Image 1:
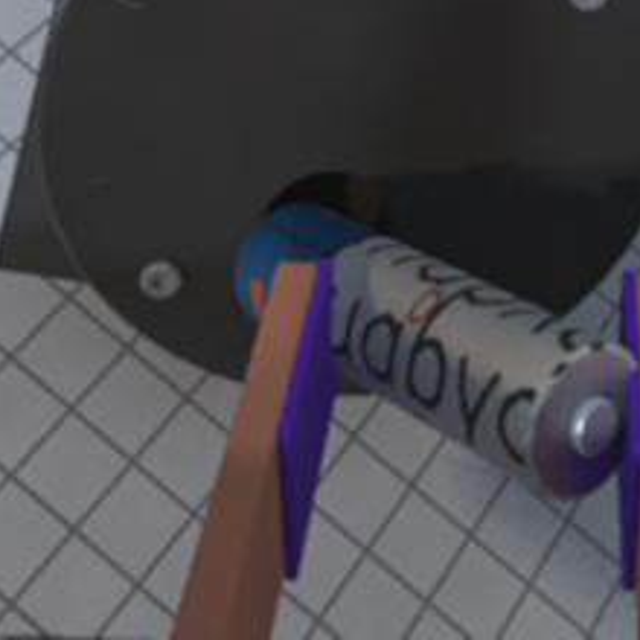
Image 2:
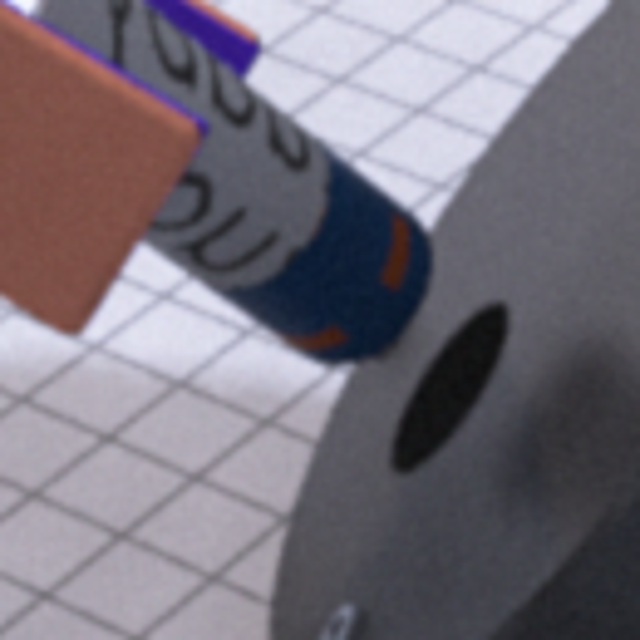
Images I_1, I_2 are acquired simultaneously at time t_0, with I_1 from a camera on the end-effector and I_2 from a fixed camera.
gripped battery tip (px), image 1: (289, 263)
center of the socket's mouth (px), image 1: (328, 228)
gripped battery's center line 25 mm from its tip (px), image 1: (420, 333)
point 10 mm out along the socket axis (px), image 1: (333, 275)
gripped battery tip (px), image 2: (359, 285)
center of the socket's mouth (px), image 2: (449, 387)
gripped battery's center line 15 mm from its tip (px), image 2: (252, 205)
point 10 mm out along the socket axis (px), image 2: (346, 321)
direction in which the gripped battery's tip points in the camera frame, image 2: [0.52, 0.43, 0.73]
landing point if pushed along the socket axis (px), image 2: (455, 347)
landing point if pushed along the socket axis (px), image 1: (286, 220)
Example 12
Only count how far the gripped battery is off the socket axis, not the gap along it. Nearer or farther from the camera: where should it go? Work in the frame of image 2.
nearer
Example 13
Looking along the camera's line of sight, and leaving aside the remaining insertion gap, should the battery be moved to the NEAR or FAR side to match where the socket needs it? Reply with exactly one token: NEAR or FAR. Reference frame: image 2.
NEAR
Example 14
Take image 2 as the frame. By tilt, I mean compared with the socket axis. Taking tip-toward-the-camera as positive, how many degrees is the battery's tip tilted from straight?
-31.3 degrees
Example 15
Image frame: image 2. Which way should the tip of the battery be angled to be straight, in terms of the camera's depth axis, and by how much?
Toward the camera, 31.3°
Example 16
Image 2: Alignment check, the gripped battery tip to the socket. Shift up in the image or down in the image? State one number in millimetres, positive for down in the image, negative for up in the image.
2.9
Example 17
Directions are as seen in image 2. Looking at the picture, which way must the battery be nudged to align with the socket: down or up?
Down
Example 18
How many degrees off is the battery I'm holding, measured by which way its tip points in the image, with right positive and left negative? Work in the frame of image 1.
-29.9°
